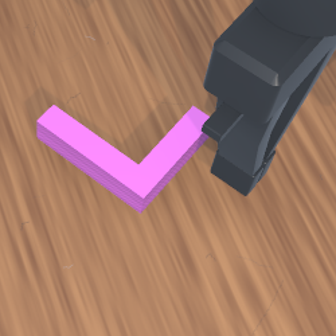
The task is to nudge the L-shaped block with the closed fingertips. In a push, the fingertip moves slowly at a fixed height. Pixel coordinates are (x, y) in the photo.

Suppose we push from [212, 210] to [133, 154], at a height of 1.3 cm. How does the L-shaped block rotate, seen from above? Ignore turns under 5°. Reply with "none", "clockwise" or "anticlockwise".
none
